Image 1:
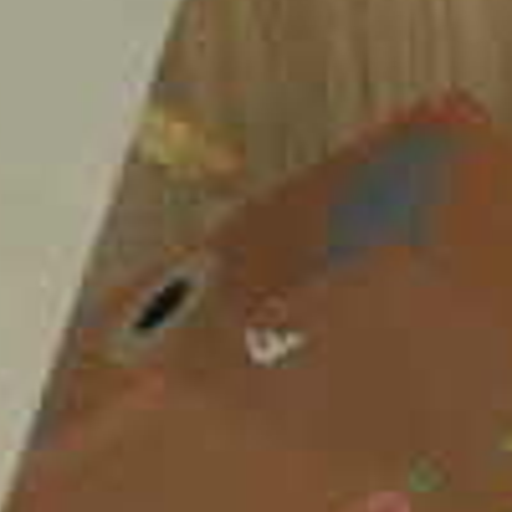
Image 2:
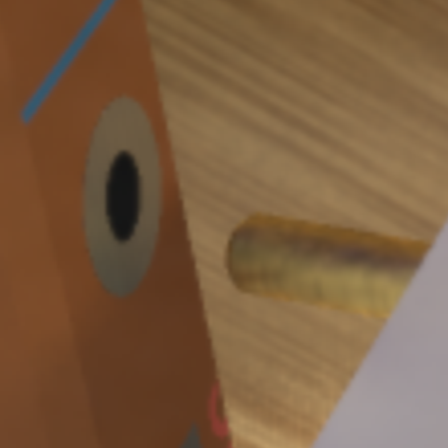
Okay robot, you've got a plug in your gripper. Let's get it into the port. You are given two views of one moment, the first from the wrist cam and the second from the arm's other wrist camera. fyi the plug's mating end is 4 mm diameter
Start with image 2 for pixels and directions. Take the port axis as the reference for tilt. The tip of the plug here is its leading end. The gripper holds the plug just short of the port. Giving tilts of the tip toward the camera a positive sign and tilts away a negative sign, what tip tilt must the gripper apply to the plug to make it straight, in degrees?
+10°
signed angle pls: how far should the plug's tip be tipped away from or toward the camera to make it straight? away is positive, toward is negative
-10°
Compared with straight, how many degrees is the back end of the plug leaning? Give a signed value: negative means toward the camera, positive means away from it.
-10°
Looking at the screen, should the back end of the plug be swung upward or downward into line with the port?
upward
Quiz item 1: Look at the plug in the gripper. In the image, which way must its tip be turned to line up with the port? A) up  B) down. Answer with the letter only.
B
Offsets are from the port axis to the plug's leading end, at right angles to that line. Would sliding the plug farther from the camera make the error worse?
Yes
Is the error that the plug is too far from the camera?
Yes
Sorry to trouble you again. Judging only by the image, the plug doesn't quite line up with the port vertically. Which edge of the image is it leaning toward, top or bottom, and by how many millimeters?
Bottom, 2.5 mm
